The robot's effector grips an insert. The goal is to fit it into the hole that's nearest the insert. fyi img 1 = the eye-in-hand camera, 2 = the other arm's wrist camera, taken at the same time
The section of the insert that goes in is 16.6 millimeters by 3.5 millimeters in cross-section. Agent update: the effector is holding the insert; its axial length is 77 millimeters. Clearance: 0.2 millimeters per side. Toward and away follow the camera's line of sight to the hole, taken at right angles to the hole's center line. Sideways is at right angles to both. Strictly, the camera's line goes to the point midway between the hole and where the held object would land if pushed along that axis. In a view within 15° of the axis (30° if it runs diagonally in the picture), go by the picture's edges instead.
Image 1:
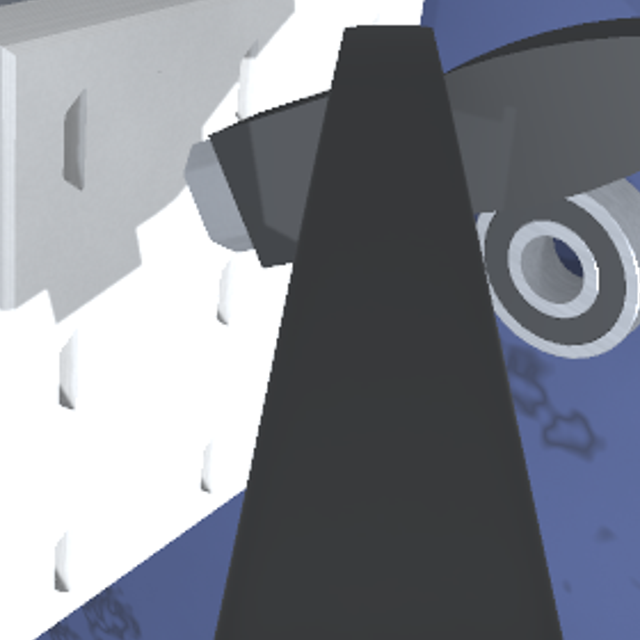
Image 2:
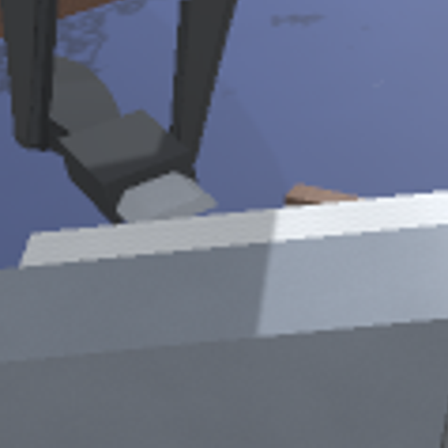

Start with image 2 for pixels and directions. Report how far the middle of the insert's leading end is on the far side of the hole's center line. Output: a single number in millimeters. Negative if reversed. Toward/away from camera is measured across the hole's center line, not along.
3.3
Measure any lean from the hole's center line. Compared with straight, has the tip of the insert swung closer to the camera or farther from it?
closer
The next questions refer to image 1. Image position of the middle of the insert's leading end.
[205, 203]
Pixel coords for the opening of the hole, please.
[74, 143]
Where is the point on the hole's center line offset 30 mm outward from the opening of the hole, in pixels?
[217, 228]
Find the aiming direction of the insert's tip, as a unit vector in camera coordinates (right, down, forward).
[-0.73, 0.21, 0.65]
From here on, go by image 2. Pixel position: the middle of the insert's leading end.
[178, 213]
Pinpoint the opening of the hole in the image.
[150, 271]
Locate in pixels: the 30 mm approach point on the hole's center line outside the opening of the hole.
[174, 176]
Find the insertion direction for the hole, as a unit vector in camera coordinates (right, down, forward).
[0.04, 0.67, -0.74]
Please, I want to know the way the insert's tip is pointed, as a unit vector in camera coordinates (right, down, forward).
[0.60, 0.49, -0.64]
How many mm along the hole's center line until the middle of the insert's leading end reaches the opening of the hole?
23.4 mm
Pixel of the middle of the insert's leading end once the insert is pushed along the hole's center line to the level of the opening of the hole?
[160, 289]
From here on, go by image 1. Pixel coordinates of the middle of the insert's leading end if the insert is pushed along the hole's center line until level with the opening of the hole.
[96, 140]
